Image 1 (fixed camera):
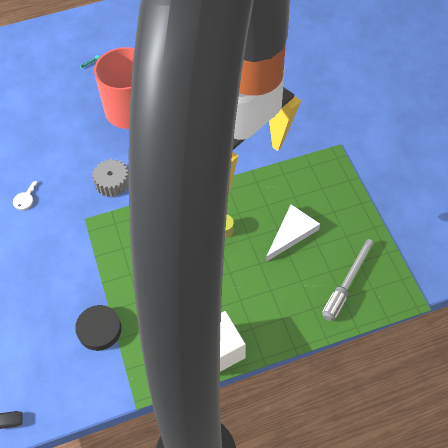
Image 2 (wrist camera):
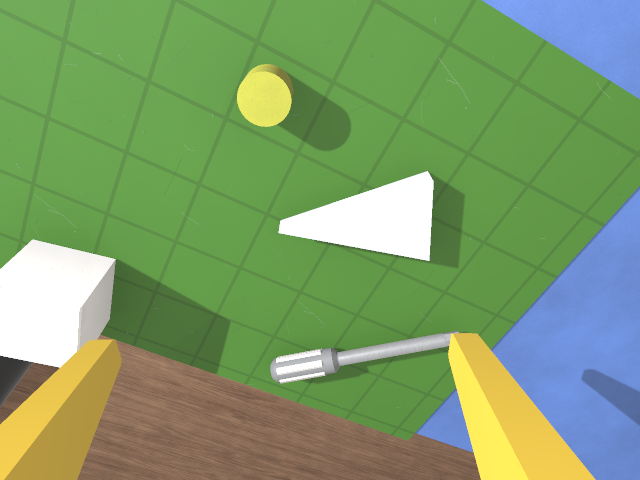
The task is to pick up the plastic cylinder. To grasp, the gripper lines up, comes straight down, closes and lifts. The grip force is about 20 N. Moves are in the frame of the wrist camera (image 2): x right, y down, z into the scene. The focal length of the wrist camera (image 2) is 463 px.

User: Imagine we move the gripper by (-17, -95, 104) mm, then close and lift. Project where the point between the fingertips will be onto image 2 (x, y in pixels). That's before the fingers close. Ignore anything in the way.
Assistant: (265, 97)

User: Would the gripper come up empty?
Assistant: No
